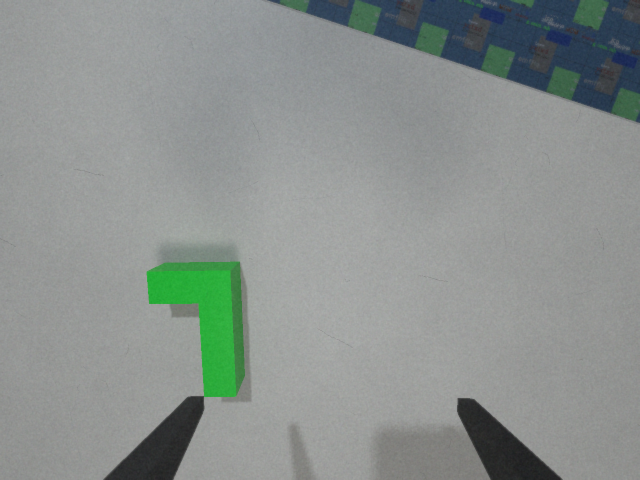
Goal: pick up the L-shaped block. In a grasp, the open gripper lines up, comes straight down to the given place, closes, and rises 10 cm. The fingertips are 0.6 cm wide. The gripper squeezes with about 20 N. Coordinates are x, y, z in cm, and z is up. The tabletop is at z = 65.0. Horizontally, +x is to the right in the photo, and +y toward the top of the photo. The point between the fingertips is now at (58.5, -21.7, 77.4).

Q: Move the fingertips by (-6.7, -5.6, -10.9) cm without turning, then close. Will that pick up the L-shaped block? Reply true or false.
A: true

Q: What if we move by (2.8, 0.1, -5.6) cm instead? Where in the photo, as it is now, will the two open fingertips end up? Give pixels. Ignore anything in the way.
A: (293, 339) and (474, 340)

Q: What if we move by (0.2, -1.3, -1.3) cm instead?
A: (219, 415) and (448, 417)
